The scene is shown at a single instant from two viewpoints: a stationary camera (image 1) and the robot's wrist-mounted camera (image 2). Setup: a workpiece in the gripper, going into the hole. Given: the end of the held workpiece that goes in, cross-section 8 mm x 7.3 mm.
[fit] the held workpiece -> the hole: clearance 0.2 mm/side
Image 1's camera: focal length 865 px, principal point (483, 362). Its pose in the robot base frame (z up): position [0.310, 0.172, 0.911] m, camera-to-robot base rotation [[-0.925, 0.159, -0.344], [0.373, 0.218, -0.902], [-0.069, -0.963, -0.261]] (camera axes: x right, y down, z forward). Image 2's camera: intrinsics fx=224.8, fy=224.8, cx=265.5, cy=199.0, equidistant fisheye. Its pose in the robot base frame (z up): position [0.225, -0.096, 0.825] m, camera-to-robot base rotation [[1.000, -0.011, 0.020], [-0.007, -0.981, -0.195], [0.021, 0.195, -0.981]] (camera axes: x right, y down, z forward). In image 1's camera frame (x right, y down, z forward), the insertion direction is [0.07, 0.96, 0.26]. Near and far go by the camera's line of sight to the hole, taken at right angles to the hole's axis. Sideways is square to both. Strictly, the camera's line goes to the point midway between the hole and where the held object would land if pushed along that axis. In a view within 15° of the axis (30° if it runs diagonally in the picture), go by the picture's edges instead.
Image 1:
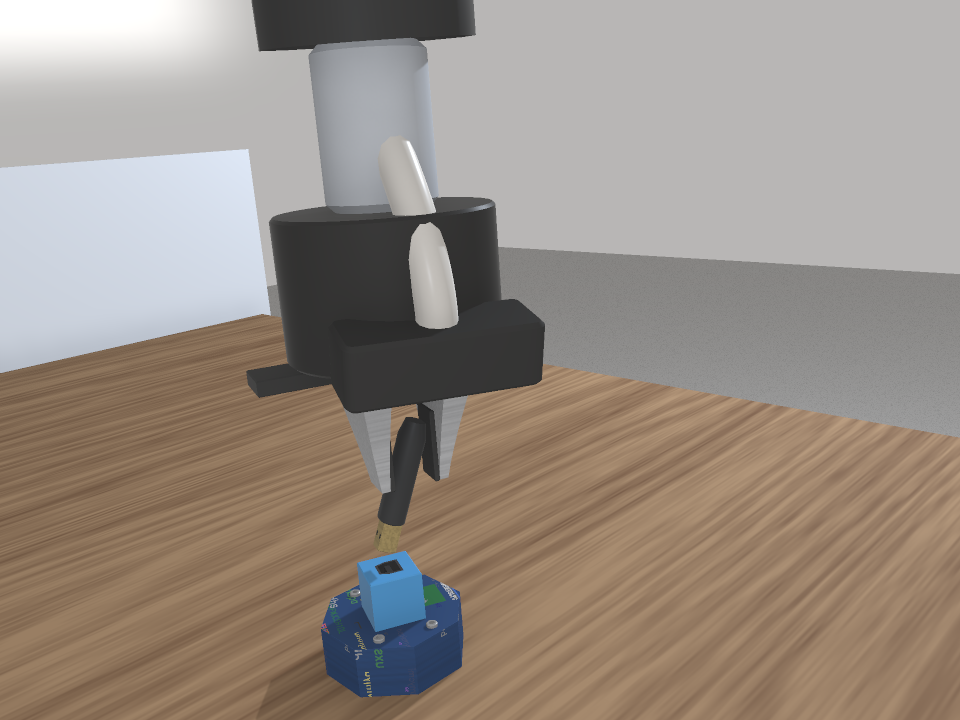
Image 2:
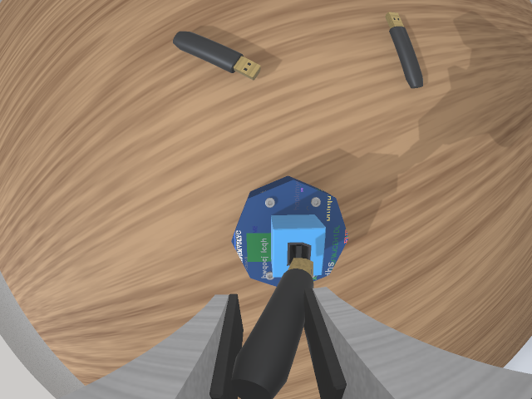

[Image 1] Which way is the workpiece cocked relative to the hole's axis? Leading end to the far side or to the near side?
near side

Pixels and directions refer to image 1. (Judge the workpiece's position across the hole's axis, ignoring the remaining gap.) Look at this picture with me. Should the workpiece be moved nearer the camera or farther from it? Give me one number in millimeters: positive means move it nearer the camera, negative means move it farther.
+2.0 mm

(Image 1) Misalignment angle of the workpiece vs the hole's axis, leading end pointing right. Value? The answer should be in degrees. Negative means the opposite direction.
-19.1

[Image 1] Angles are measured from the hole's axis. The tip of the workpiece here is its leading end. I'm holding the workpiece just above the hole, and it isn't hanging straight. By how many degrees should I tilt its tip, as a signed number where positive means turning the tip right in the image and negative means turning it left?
19.1°
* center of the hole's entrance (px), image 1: (388, 567)
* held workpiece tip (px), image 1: (383, 548)
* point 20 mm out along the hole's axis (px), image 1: (383, 521)
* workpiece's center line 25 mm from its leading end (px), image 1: (398, 489)
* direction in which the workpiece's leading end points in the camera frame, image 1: [-0.25, 0.96, 0.15]
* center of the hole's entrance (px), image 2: (299, 254)
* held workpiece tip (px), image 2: (303, 267)
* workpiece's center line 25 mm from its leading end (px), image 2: (288, 307)
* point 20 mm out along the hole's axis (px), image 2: (308, 280)
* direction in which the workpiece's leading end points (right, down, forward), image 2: [0.31, -0.17, 0.93]
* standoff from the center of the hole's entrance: 7.5 mm
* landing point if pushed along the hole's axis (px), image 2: (300, 258)
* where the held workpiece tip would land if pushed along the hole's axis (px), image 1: (385, 565)
